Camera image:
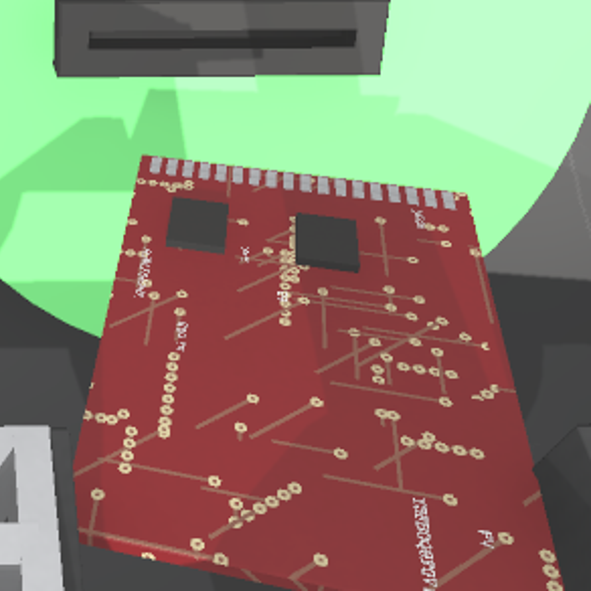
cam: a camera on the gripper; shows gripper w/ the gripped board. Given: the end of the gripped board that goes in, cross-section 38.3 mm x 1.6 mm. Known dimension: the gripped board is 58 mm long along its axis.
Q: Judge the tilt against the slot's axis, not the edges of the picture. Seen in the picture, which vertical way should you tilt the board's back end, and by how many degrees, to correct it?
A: Up, 11°
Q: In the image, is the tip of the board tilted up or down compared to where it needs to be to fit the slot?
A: up
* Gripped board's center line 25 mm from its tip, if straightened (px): [375, 275]
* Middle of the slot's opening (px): [222, 39]
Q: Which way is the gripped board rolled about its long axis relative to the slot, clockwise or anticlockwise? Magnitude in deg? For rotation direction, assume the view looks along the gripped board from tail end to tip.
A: 0°
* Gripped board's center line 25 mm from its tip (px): [298, 310]
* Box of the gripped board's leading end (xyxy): [141, 153, 466, 202]
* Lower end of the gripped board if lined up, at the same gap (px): [283, 107]
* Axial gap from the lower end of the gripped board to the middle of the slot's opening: 30.0 mm
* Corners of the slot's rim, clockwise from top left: [89, 31], [357, 28], [354, 47], [88, 49]
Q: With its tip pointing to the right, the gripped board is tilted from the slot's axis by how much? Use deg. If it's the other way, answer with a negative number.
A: +16
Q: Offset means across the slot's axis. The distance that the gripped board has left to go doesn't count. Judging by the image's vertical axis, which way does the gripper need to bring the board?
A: Up
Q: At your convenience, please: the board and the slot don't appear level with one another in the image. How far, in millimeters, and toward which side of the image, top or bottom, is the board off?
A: Toward the bottom, 9.2 mm
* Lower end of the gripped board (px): [297, 177]
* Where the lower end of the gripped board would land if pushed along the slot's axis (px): [234, 98]
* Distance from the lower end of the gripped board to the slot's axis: 9.6 mm
